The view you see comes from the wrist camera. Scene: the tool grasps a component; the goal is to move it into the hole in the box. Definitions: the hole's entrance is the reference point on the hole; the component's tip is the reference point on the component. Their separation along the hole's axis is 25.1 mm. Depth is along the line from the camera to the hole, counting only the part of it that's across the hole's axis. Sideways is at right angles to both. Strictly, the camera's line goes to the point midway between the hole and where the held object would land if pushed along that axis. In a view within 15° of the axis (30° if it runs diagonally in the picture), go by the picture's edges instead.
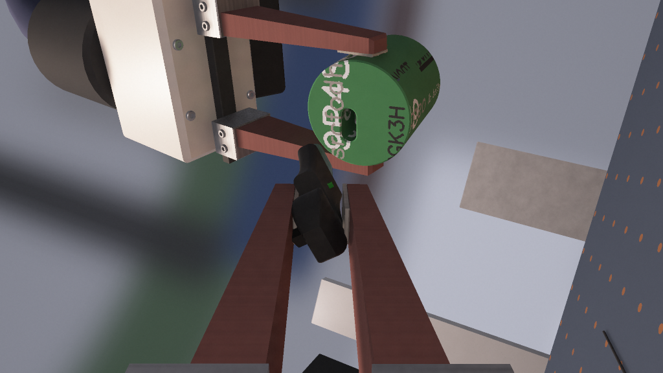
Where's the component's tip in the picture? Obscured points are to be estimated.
(320, 159)

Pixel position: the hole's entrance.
(348, 125)

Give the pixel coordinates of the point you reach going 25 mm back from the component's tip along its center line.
(320, 188)

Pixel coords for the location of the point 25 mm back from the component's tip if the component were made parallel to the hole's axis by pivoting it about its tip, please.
(284, 193)

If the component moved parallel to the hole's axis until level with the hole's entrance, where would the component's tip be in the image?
(348, 132)

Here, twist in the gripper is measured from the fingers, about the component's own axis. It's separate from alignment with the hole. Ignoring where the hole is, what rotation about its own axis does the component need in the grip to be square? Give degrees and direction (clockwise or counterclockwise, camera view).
27° clockwise

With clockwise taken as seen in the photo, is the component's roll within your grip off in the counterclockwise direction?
Yes

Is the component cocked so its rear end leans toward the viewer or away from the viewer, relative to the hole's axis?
Toward

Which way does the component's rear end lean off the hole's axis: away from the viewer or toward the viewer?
Toward

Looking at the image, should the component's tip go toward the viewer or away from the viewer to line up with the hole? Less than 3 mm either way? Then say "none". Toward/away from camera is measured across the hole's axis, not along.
none

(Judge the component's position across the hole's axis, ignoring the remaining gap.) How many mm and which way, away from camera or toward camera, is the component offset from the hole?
1.9 mm away from the camera.

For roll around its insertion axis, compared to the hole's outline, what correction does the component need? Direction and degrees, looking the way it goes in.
Clockwise 26°

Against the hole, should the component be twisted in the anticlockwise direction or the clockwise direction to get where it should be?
clockwise
